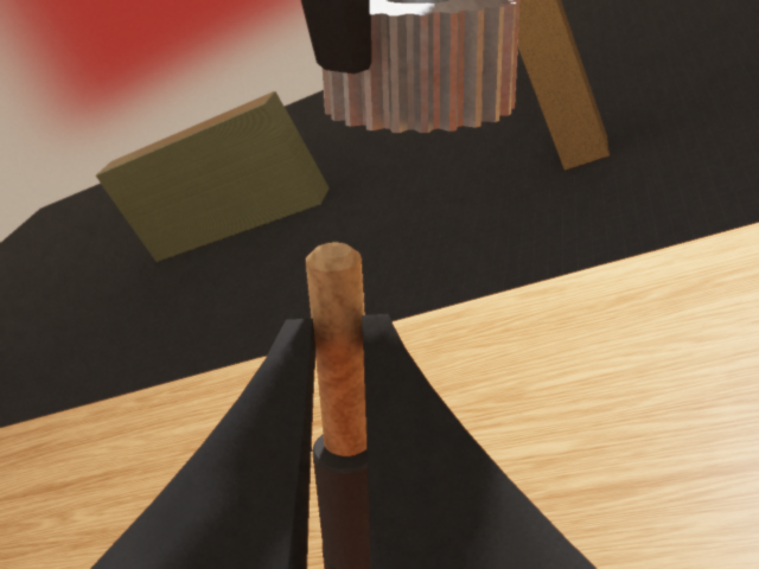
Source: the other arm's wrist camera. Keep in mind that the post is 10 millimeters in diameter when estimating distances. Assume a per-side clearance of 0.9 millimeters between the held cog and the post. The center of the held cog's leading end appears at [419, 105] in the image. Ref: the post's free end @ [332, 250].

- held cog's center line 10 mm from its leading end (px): [418, 51]
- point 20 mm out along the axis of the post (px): [324, 143]
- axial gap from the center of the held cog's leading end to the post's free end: 20.6 mm
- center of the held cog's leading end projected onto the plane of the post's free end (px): [421, 206]

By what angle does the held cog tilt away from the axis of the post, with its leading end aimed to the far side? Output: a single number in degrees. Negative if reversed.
0

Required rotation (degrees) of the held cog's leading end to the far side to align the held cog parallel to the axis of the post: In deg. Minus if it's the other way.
0

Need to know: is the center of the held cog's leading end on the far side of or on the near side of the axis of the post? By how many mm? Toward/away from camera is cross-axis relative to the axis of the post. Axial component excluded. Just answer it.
far side, 19.0 mm

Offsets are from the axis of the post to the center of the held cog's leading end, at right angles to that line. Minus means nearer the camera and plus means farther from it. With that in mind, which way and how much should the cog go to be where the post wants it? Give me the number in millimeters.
-19.0 mm
